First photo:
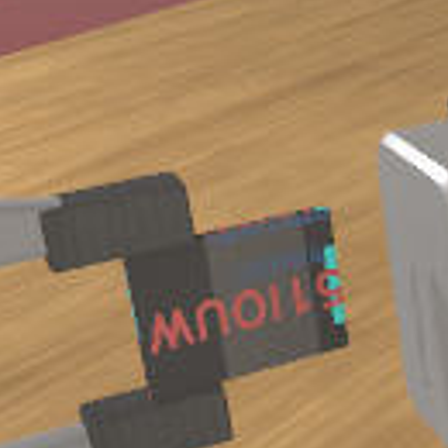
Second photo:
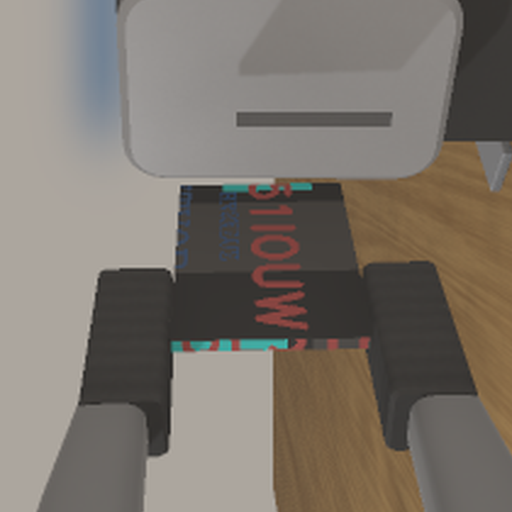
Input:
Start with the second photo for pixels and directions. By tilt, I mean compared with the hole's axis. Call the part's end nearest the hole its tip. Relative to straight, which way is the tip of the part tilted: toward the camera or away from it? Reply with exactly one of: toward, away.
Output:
away

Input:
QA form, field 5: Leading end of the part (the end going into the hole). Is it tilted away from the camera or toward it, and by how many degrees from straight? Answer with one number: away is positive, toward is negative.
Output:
2°

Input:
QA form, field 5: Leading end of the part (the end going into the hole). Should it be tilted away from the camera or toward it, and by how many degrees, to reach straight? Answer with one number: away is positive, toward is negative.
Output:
-2°

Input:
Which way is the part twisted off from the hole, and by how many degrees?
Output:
Counterclockwise, 2°

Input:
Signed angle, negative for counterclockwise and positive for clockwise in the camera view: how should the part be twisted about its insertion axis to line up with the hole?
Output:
2°

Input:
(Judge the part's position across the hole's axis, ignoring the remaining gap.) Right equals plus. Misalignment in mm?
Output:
-9.7 mm

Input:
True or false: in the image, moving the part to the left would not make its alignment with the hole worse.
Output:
False

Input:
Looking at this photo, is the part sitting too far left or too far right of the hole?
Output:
It's sitting too far left.

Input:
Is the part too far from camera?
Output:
Yes

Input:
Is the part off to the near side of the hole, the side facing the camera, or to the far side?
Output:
far

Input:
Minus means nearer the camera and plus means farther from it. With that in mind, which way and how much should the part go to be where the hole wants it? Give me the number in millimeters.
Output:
-4.1 mm
